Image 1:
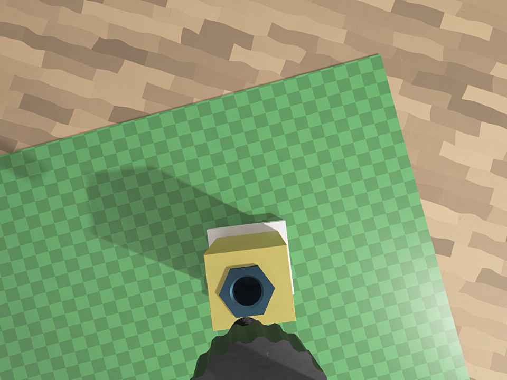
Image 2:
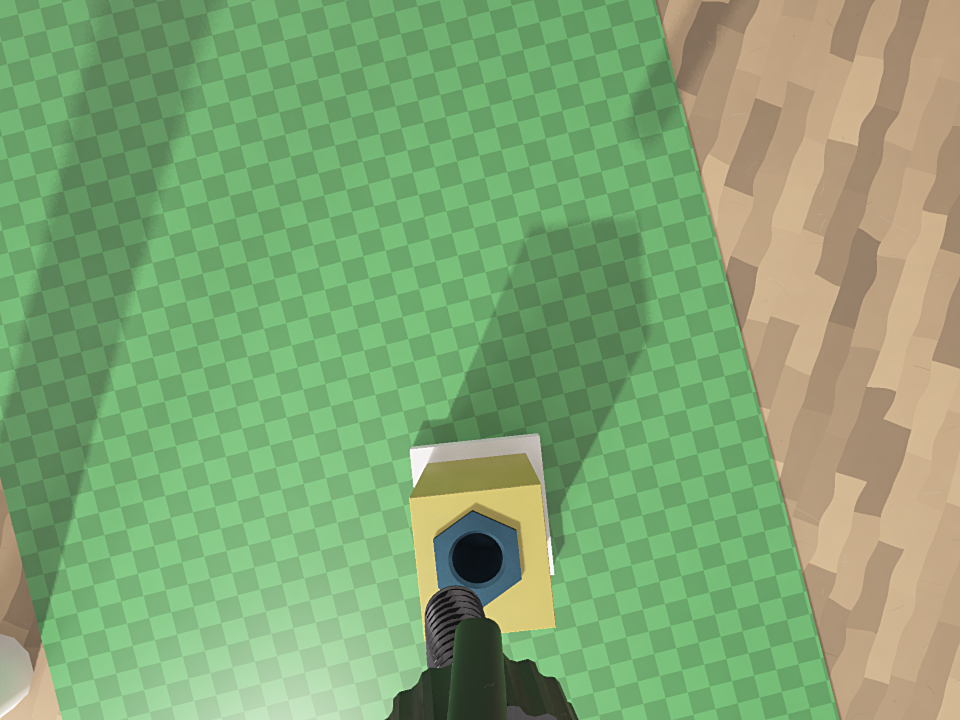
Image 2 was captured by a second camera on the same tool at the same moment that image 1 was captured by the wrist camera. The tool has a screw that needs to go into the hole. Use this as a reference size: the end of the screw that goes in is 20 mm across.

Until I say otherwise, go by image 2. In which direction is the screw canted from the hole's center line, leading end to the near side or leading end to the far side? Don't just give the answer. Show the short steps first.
Leading end at (453, 611)
10 mm back along its center line: (456, 631)
If it were straight, that would be at (451, 628)
The difference has a component of 2.8 px to the far side
At about 3.19 px/mm, that's 2.8 / 3.19 = 0.9 mm
Its rear end leans asin(0.9 / 10) = 5° that way, so its leading end points to the near side
Final answer: Near side
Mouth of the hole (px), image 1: (246, 291)
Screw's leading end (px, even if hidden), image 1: (245, 334)
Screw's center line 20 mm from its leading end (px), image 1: (248, 351)
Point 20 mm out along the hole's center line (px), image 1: (246, 304)
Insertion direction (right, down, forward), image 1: [0.00, 0.01, 1.00]
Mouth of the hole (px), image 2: (477, 559)
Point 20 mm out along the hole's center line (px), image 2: (477, 582)
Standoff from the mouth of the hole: 40.5 mm
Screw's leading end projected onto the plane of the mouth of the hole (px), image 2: (458, 560)
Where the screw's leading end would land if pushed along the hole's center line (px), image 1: (247, 302)
